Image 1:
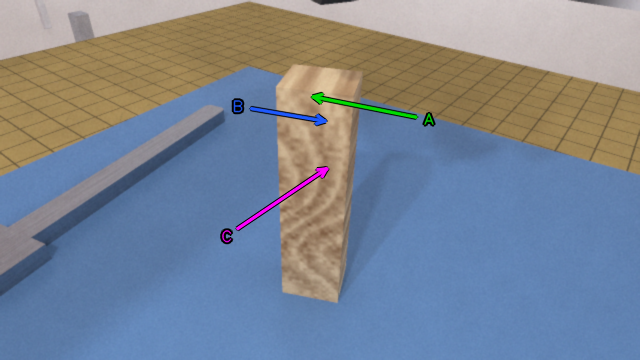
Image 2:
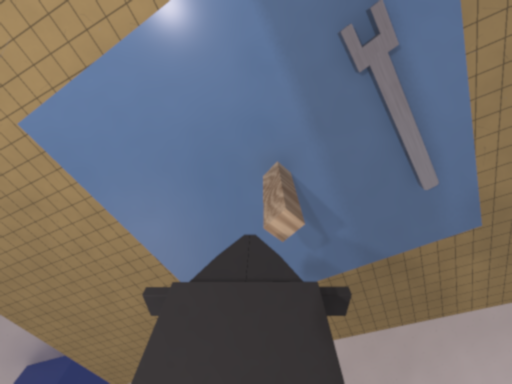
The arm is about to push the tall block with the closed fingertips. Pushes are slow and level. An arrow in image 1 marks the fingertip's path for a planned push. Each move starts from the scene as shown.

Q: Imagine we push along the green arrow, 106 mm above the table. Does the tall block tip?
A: Yes

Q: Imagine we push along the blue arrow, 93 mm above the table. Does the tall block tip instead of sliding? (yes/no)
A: yes

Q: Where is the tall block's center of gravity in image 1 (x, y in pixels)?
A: (317, 195)
